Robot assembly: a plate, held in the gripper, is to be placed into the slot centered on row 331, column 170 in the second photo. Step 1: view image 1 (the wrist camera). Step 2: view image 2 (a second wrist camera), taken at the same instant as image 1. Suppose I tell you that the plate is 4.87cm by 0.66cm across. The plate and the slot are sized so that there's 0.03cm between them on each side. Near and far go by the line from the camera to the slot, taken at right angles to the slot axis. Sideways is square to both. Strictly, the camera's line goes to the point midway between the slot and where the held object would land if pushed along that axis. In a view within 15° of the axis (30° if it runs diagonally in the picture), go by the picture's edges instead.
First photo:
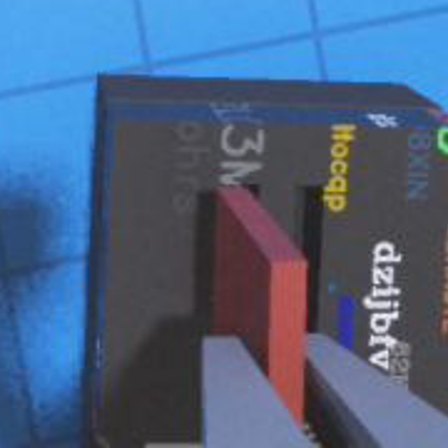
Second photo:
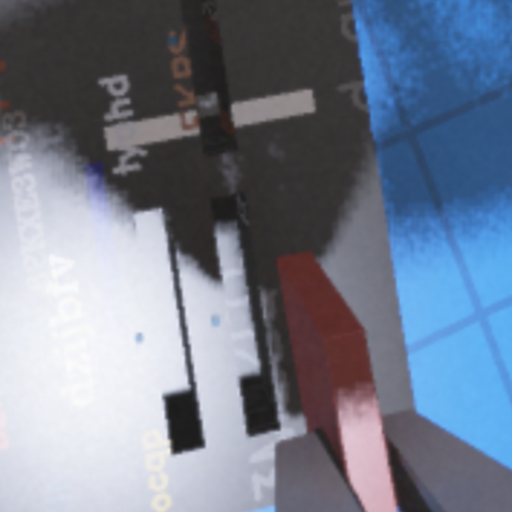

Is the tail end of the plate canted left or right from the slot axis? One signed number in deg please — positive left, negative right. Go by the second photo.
3
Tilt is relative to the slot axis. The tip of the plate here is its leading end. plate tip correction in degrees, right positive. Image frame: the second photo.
-3
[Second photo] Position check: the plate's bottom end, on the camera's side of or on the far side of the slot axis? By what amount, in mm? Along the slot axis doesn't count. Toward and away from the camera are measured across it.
far side, 14.3 mm
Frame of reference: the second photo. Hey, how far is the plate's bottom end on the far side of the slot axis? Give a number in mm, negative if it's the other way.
14.3
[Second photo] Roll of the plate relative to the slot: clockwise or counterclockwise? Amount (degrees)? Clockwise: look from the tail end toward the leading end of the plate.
counterclockwise, 1°
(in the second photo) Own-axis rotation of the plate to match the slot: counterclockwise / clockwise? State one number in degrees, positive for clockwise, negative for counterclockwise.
1
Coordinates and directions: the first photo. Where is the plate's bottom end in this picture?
(228, 299)
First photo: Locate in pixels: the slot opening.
(304, 286)
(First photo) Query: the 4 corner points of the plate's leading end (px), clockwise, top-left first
(216, 187), (246, 187), (240, 409), (210, 411)
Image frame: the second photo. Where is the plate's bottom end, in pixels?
(315, 382)
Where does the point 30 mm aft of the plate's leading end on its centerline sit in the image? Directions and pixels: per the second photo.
(359, 467)
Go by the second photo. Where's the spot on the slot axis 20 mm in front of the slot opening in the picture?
(186, 372)
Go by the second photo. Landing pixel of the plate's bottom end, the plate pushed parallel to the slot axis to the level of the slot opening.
(286, 339)
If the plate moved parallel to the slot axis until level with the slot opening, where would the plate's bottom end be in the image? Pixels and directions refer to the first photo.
(209, 257)
